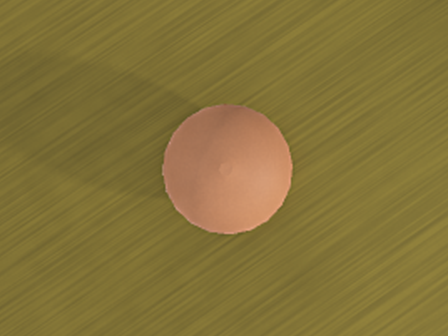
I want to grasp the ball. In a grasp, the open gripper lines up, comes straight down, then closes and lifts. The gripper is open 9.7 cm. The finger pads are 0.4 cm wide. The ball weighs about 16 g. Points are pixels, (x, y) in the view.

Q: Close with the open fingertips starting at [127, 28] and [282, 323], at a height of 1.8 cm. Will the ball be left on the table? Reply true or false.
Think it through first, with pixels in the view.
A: Way in: clear.
The fingers overlap it by 1.9 cm from their tips.
Width at the pads: 3.5 cm
Once gripped, the pads press on it about 20° from head-on.
Weight: about 16 g
Center of mass: [227, 168], 0.7 cm horizontally from the middle of where it's gripped
The pads can hold that.
Answer: false
